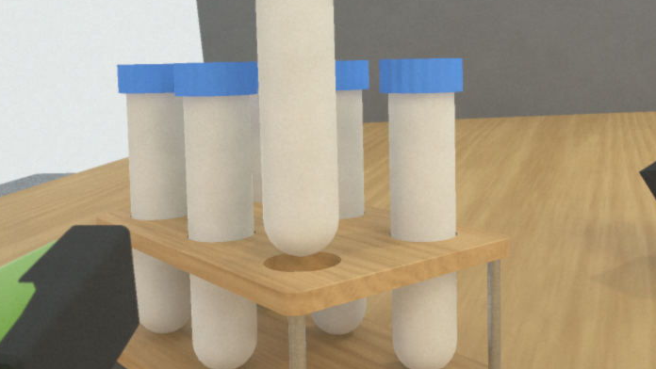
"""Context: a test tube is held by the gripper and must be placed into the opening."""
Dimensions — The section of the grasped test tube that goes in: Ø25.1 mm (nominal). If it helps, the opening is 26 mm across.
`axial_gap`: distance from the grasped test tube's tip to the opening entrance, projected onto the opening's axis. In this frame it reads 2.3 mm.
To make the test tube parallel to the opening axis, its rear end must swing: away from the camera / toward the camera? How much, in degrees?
0°
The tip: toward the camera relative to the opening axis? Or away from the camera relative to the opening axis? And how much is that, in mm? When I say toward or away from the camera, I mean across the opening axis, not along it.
0.0 mm
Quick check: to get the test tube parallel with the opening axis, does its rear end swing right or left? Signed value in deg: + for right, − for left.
0
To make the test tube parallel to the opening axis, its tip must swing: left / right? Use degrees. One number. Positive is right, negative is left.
0
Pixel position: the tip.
x=302, y=254
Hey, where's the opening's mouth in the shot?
x=302, y=261
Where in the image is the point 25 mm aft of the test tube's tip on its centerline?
x=300, y=180
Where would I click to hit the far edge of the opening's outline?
x=302, y=251
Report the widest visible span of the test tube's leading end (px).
15 px
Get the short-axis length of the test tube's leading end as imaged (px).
4 px
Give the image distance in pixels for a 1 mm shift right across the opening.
3.0
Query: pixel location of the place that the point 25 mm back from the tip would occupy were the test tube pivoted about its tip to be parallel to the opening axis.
x=300, y=180
